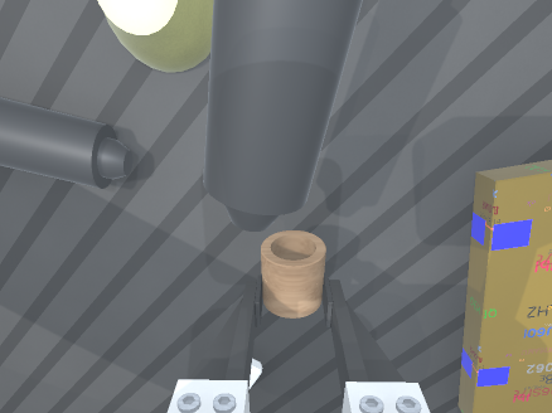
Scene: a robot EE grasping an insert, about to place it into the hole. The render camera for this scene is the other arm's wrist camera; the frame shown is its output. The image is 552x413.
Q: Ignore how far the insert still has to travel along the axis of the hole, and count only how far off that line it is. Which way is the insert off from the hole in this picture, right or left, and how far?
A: Left, 12.6 mm
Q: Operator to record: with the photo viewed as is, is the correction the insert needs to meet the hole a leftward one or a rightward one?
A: Rightward
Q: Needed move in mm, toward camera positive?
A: -26.0 mm
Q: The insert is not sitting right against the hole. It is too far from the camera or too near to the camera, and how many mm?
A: Too near to the camera, by 26.0 mm.
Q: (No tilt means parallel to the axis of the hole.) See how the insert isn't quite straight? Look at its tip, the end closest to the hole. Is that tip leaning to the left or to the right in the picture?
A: Left
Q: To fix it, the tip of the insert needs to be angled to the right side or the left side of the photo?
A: It needs to be angled to the right side.
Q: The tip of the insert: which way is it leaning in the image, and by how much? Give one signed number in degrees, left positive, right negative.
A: 12°
